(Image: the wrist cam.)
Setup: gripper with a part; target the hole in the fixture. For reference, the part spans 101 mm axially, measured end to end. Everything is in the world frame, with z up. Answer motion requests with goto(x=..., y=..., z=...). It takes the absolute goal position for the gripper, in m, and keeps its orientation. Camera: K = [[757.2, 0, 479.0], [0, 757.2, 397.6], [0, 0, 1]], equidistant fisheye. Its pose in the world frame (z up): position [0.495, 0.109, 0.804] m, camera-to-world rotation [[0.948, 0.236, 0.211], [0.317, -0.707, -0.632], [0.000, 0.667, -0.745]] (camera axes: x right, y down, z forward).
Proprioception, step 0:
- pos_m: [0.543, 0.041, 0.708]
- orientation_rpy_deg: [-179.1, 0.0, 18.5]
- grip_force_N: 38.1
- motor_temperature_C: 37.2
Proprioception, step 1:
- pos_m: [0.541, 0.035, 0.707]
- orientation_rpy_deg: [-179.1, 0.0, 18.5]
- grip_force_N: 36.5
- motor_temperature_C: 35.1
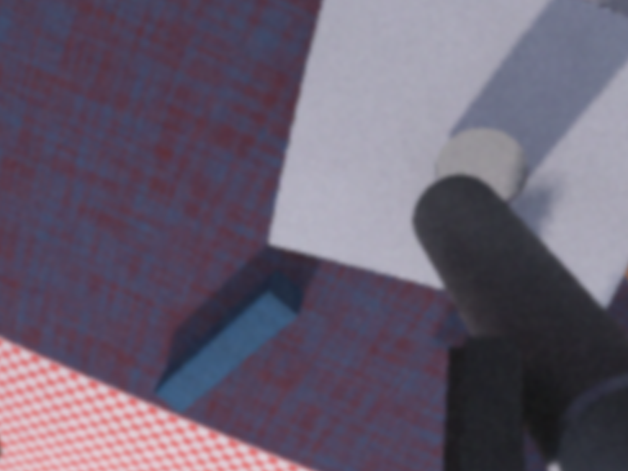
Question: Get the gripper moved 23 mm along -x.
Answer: goto(x=0.518, y=0.035, z=0.707)
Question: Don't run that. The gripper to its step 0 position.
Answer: goto(x=0.543, y=0.041, z=0.708)
